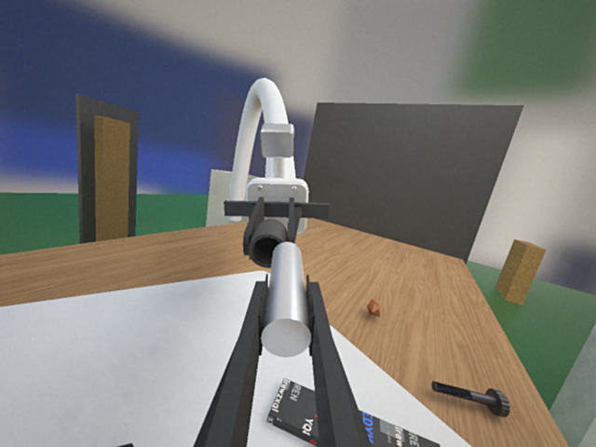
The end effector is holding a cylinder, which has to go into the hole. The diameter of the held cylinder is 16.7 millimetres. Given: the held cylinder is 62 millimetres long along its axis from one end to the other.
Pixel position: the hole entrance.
(267, 251)

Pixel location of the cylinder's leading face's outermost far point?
(285, 267)

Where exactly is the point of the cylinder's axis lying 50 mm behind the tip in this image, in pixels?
(286, 313)

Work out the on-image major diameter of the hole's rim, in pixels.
30 px

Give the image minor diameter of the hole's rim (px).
27 px

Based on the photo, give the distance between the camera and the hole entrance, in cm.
14.2 cm

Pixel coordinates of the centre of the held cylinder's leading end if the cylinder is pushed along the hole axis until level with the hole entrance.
(287, 251)

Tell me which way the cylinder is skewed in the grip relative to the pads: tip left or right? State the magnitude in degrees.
left, 1°

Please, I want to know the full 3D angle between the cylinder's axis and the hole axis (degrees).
1°
